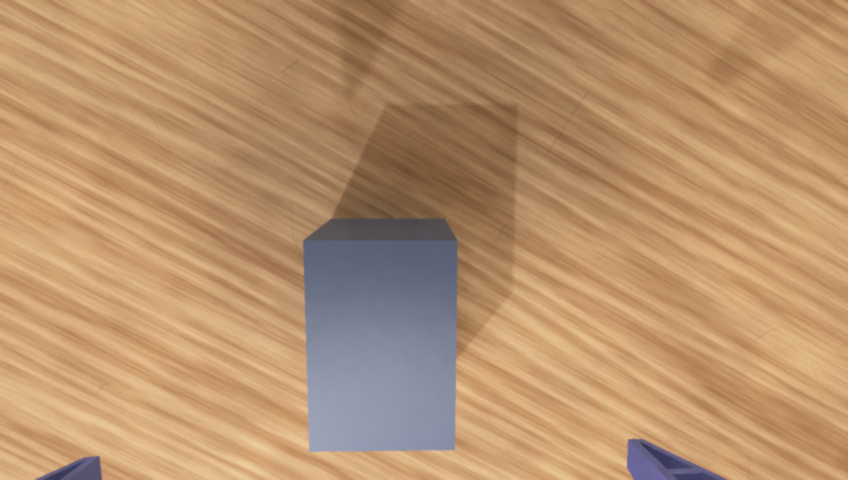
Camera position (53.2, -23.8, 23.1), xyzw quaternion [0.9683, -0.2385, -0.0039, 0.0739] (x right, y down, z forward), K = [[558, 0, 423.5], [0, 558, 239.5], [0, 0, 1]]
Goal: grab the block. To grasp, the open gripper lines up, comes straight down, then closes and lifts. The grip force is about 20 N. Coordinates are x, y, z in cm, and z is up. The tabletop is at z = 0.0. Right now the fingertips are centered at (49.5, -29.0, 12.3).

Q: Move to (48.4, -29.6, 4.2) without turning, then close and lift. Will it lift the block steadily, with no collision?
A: Yes.

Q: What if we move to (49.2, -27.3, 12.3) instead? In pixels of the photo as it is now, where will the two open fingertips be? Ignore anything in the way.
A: (46, 410) and (583, 394)

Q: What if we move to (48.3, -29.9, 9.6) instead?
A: (137, 463) and (560, 449)
